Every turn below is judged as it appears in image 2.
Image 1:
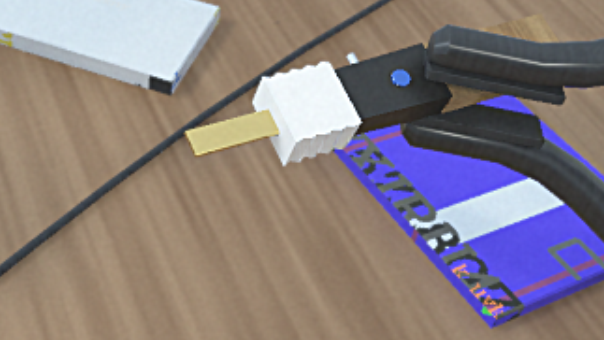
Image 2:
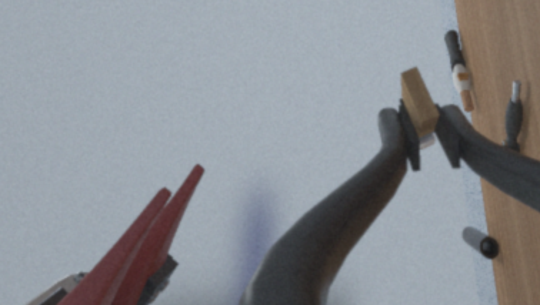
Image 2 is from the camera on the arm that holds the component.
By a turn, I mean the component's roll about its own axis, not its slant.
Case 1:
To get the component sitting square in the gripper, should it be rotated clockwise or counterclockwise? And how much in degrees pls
18° clockwise
